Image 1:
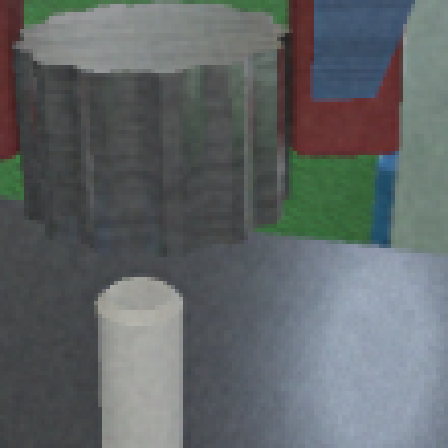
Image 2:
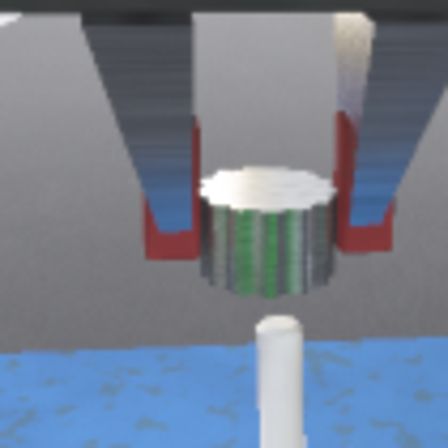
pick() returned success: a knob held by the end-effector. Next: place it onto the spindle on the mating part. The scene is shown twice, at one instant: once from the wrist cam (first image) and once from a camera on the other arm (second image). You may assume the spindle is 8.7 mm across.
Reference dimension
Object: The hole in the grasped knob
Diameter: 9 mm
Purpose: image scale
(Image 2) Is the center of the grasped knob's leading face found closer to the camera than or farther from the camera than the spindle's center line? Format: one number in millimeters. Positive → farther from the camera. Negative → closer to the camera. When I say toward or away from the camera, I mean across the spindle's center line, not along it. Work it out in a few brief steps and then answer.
Image 2: lower end at [267, 270], spindle at [278, 322]
Image 1: lower end at [157, 198], spindle at [139, 293]
Let g be the gap along the axis, d the offset away from image 2's camera, and s the offset to the right in image 2
s ≈ -1.9 mm
In image 2 it looks 9.8 mm out along the axis: 0.92 g + 0.39 d = 9.8
In image 1 it looks 9.1 mm out along the axis: 0.86 g - 0.5 d + 0.1 s = 9.1
Solving: g = 10.7 mm, d = -0.1 mm
=> -0.1
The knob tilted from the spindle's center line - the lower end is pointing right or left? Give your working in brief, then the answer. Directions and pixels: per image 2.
Lower end at [267, 270]
10 mm back along its center line: [268, 221]
If it were straight, that would be at [266, 220]
The difference has a component of 2.0 px right
At about 5.38 px/mm, that's 2.0 / 5.38 = 0.4 mm
Its tail end leans asin(0.4 / 10) = 2° that way, so its lower end points left
=> left
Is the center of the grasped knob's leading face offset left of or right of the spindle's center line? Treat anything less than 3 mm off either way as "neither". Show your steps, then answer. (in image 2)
Lower end at [267, 270], spindle at [278, 322]
Gap along the axis ≈ 10.7 mm
Pushed straight on, it lands at [269, 322]
Its miss has a component of 9.8 px left
Scale that way ≈ 5.21 px/mm
Offset = 9.8 / 5.21 = 1.9 mm
=> neither
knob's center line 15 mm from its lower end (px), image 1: [151, 48]
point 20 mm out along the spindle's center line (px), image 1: [136, 107]
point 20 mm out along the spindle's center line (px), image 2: [276, 223]
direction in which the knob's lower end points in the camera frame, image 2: [-0.03, 0.93, 0.36]
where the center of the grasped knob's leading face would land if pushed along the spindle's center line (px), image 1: [158, 294]
